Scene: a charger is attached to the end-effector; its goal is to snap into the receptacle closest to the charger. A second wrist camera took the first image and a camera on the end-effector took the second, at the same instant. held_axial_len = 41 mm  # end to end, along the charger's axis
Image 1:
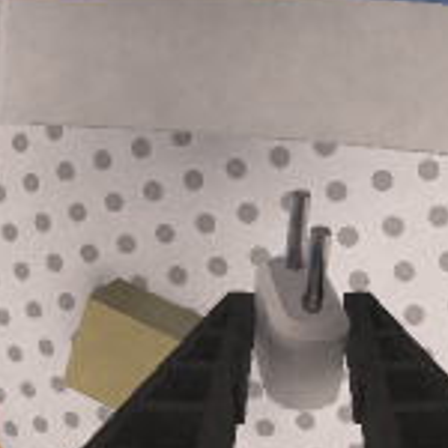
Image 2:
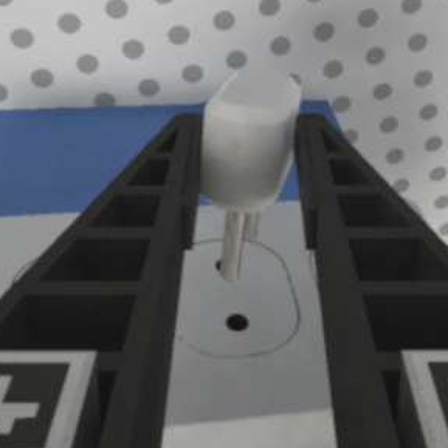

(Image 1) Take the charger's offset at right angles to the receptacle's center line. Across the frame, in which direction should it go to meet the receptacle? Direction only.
right
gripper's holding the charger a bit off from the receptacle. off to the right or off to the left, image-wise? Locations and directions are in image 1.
to the left
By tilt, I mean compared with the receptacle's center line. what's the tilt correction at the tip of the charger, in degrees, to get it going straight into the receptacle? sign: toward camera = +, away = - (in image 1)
-14°
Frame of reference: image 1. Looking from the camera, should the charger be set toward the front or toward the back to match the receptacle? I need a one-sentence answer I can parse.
It should be set toward the back.
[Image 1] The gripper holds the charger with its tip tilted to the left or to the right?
The tip is tilted to the right.
